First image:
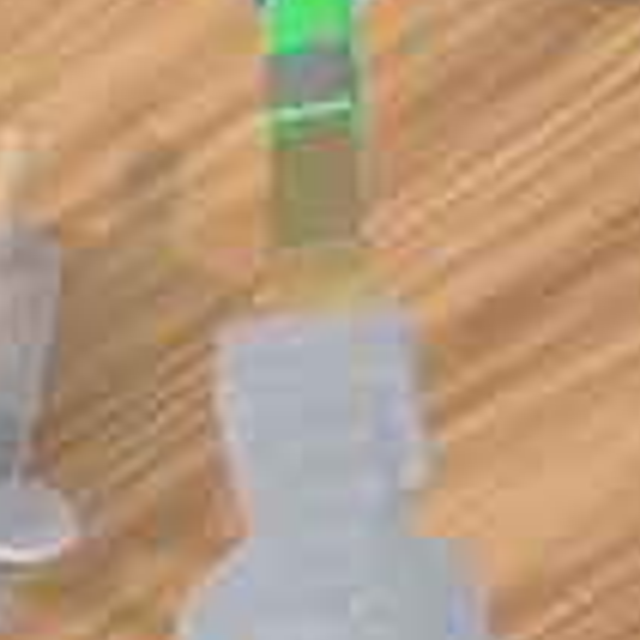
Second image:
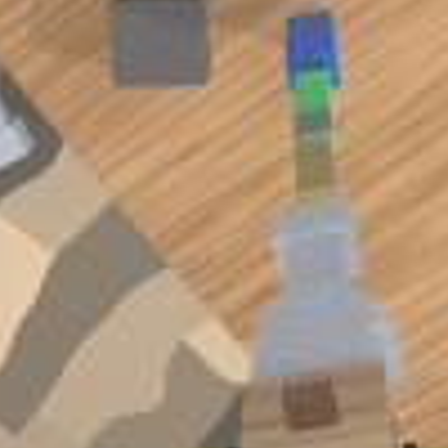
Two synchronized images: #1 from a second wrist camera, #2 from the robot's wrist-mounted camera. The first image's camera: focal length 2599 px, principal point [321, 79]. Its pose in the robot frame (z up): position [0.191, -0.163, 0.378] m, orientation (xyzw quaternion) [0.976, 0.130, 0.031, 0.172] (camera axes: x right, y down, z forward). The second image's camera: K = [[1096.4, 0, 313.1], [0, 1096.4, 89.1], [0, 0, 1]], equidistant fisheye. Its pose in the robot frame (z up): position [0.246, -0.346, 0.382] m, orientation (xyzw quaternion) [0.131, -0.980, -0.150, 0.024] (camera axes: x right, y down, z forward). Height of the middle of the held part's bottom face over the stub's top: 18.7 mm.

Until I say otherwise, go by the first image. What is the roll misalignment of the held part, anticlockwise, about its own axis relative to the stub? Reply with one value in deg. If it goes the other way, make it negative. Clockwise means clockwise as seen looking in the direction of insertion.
0
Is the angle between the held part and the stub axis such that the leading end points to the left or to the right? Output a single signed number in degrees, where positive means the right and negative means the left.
0
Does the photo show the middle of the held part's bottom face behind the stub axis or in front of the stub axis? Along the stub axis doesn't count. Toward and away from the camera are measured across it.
behind
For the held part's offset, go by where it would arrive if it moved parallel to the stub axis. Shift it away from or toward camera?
Toward
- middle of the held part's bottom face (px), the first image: [320, 370]
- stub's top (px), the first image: [317, 266]
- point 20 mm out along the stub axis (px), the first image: [320, 363]
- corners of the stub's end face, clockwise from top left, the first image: [267, 253], [357, 236], [366, 279], [277, 295]
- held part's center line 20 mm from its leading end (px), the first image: [324, 486]
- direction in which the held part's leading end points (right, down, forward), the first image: [-0.02, -0.34, 0.94]
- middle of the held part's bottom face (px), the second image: [316, 229]
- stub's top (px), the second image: [315, 198]
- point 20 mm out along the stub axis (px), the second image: [316, 237]
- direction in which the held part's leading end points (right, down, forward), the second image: [-0.01, -0.30, 0.95]
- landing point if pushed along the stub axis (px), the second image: [315, 193]
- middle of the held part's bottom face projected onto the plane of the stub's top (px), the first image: [316, 278]
